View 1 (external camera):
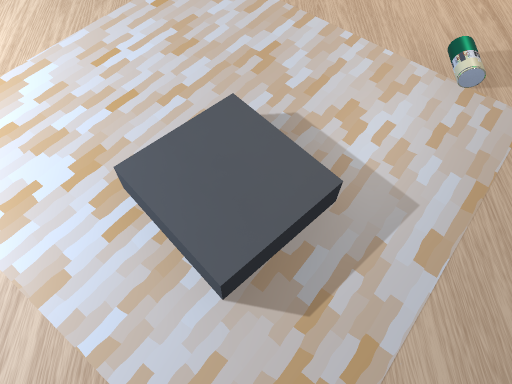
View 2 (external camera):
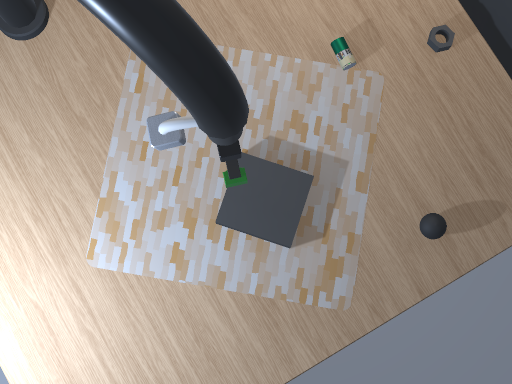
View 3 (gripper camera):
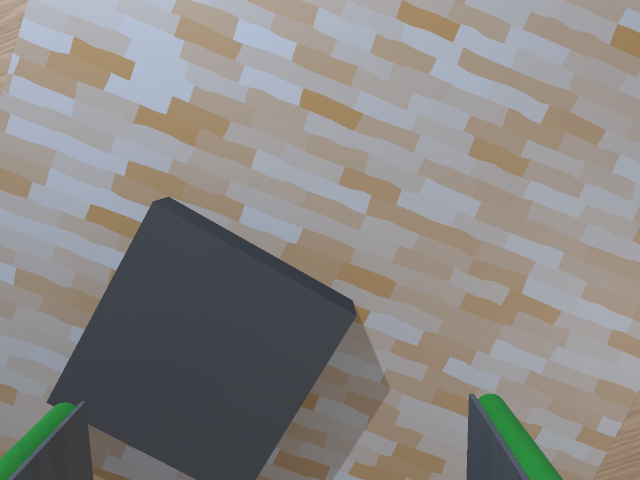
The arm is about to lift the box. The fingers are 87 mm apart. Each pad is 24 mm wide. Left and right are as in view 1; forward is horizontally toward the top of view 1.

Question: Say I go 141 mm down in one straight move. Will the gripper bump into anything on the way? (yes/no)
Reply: no
